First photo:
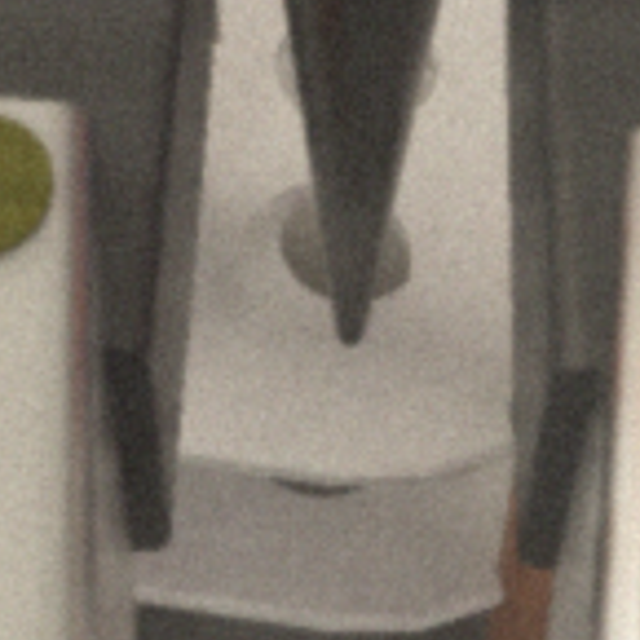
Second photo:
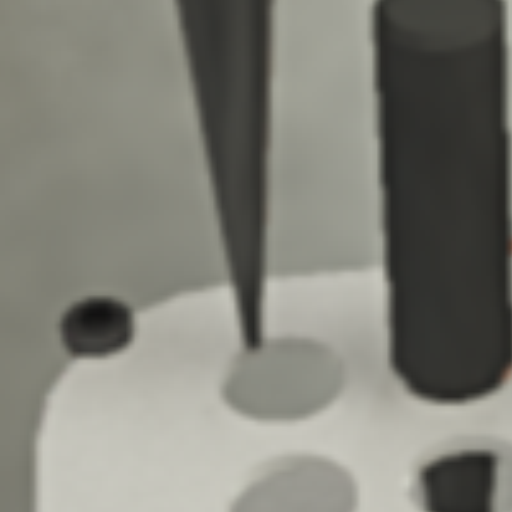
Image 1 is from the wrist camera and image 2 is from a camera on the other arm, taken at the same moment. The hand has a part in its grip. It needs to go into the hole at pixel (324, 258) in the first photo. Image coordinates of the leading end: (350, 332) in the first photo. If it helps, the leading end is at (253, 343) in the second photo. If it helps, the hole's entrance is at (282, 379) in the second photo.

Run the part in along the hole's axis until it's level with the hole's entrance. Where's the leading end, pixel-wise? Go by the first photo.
(350, 333)
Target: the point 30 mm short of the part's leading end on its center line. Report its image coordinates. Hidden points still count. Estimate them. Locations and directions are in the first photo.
(359, 64)
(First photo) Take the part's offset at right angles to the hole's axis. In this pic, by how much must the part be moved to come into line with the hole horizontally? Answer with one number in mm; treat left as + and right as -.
+1.7 mm
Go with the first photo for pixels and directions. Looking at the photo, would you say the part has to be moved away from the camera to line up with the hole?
Yes
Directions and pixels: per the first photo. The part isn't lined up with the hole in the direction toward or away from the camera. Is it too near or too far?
Too near
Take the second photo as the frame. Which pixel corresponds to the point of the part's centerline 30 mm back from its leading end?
(231, 74)
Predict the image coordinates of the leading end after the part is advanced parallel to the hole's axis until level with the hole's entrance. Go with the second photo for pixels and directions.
(253, 345)
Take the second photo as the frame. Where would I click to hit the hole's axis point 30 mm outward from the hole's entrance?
(262, 108)
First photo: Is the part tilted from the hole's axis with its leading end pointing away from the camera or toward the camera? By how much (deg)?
0°
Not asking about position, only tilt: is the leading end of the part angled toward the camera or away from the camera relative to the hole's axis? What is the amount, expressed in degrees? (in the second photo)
0°
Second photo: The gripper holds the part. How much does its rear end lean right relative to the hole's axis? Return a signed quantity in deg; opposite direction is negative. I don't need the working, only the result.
0
